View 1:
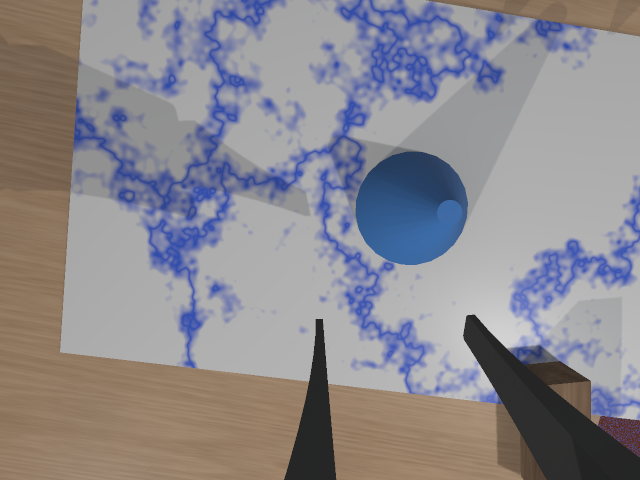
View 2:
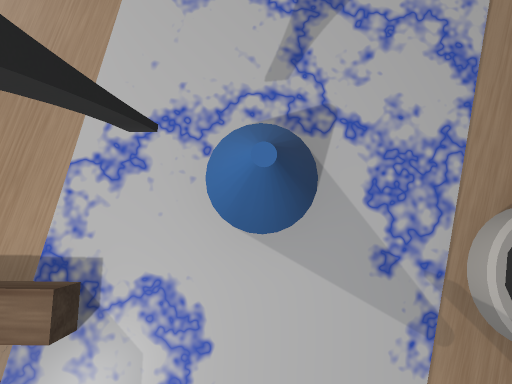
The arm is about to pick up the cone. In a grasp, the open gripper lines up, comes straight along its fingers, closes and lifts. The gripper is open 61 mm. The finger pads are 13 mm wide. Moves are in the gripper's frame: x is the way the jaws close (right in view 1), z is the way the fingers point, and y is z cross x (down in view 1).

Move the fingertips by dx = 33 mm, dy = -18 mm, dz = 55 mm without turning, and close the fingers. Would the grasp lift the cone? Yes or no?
No
